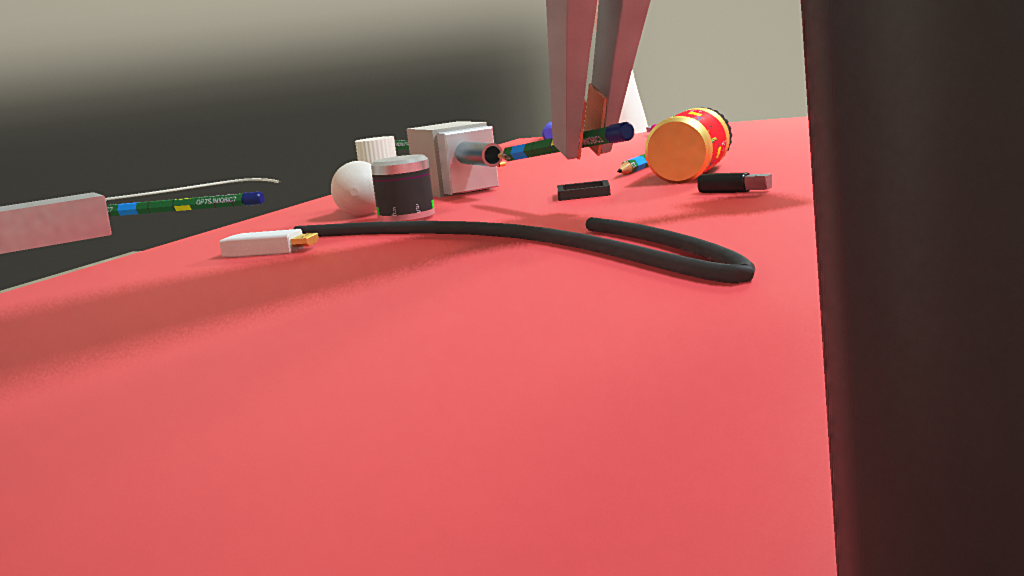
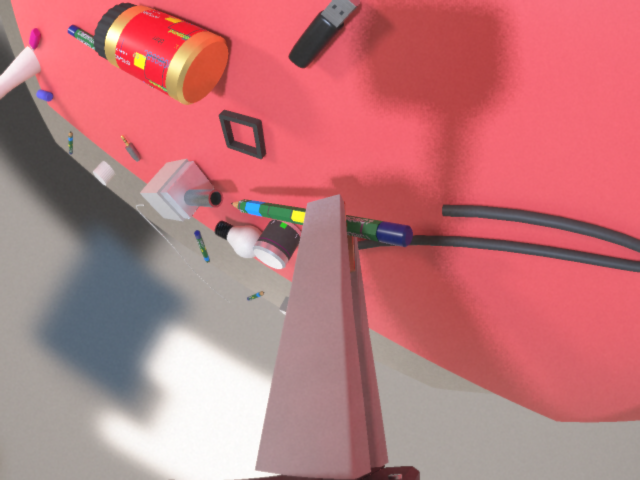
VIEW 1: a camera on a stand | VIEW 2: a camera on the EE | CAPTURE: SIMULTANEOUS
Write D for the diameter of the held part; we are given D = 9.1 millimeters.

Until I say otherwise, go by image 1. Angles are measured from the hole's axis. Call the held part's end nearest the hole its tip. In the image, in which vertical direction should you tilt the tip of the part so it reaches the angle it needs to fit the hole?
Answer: Up
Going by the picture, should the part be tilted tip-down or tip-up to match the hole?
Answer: tip-up
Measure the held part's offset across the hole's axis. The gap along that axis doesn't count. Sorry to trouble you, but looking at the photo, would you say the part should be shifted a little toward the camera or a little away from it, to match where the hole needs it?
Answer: away
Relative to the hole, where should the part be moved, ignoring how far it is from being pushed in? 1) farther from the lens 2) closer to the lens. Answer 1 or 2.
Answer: 1
